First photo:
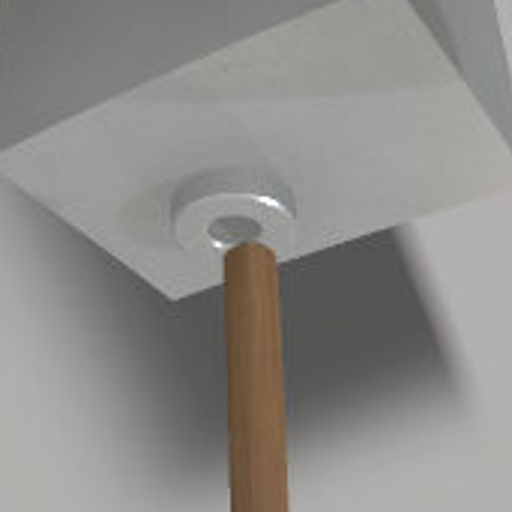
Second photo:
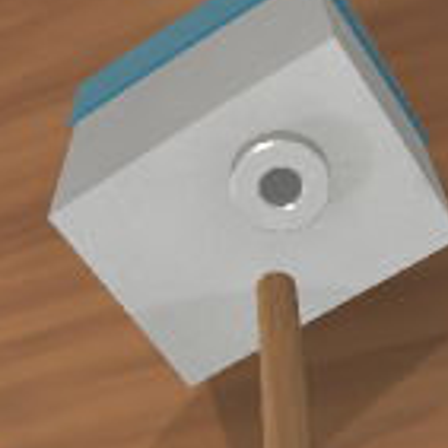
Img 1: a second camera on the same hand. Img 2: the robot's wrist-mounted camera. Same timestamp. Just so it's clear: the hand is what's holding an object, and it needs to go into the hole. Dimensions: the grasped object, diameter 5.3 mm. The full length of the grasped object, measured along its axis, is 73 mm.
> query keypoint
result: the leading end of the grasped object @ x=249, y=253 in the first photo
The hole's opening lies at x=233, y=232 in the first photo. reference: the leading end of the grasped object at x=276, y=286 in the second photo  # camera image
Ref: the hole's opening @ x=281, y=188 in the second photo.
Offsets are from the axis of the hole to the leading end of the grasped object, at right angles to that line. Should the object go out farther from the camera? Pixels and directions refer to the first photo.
Yes

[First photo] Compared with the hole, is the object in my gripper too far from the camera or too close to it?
It's too close to the camera.

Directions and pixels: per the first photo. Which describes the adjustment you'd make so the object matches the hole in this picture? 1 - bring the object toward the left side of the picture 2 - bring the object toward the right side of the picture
1

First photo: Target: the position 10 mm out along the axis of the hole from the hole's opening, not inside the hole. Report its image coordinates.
x=236, y=308

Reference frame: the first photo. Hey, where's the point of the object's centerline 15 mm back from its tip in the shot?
x=255, y=385

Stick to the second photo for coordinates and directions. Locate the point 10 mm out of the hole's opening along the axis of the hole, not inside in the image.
x=285, y=220

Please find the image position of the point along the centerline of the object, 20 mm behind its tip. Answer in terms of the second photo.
x=282, y=366

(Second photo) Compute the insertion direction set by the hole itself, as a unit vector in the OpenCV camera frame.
[0.03, -0.61, 0.79]

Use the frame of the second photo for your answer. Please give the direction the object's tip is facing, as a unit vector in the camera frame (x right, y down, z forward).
[0.04, -0.59, 0.81]

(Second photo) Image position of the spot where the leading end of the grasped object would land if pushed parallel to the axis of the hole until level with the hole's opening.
x=273, y=253

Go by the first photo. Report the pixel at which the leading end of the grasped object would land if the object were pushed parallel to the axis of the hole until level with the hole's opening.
x=246, y=178
